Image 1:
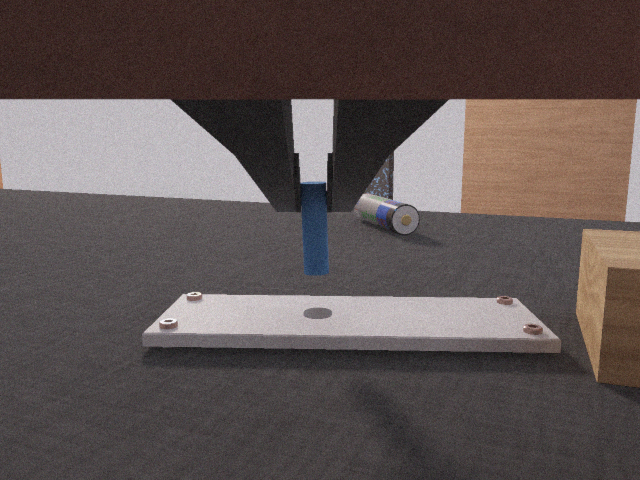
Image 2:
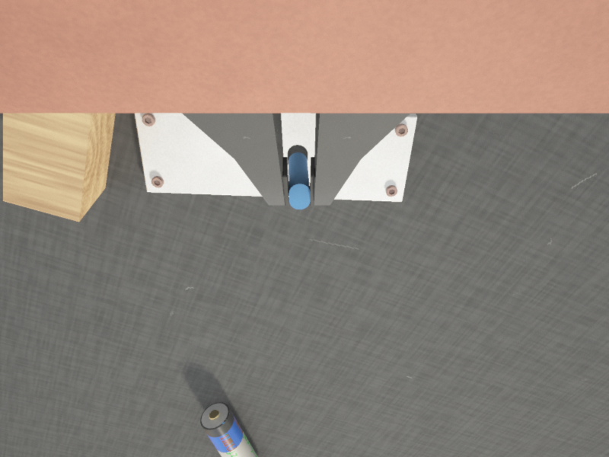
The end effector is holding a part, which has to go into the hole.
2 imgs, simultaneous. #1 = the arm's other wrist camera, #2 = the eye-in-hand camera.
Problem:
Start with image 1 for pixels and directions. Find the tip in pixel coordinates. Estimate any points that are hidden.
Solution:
(316, 271)
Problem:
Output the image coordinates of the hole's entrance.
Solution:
(317, 313)
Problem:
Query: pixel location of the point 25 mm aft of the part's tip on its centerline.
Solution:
(313, 183)
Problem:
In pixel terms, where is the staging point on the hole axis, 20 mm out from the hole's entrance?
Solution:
(317, 246)
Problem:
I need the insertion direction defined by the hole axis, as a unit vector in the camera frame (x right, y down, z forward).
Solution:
[0.00, 0.98, 0.18]
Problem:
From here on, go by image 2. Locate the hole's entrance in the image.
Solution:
(297, 157)
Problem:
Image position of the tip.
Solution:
(297, 164)
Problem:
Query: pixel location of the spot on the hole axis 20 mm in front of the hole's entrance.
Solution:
(296, 179)
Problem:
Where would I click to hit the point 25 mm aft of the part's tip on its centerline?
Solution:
(299, 196)
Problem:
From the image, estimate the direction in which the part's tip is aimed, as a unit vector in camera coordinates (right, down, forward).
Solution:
[-0.04, -0.54, 0.84]
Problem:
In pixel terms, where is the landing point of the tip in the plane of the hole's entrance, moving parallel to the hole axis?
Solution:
(298, 150)
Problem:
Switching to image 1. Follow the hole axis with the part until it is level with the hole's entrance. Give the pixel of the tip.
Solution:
(316, 316)
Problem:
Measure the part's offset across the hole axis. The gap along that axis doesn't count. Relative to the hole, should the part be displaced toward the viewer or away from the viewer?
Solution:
Away from the viewer
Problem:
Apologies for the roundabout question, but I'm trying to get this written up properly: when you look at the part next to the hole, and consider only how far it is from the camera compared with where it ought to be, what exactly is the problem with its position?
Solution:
It's too close to the camera
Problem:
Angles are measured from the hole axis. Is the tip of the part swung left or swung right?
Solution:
It's swung right.
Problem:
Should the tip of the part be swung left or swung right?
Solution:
It should be swung left.
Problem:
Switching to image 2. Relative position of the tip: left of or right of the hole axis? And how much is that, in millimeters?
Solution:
0 mm
